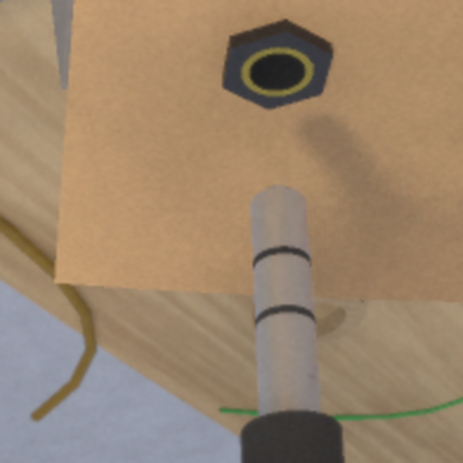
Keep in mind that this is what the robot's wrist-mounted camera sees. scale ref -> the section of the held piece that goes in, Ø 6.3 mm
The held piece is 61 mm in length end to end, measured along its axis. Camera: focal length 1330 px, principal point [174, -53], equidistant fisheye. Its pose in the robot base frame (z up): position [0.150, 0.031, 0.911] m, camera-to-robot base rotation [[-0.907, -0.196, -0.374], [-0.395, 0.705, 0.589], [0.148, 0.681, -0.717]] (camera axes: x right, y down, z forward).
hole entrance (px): [277, 72]
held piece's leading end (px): [278, 197]
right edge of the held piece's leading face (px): [297, 195]
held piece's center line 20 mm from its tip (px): [286, 348]
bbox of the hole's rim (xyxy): [248, 52, 305, 91]
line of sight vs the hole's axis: 48°
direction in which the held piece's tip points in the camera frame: [0.00, -0.68, 0.74]
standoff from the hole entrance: 19 mm
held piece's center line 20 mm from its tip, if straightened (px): [286, 348]
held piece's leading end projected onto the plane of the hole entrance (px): [270, 74]
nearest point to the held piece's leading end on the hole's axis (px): [285, 195]

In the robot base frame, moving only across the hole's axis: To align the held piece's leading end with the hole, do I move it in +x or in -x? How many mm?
1 mm -x

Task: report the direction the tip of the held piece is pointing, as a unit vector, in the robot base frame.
[-0.14, -0.05, -0.99]

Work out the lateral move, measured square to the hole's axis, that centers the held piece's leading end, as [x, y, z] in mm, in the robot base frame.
[-0.6, -0.7, 0.1]

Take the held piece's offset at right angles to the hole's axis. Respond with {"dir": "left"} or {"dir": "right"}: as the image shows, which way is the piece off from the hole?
{"dir": "left"}

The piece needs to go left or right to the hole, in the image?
Right

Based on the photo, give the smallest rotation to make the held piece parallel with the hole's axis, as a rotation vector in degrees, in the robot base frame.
[0, 0, 0]

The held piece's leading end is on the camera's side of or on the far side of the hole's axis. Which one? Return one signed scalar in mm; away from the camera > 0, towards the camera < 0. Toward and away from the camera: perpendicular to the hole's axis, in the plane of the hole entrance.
0
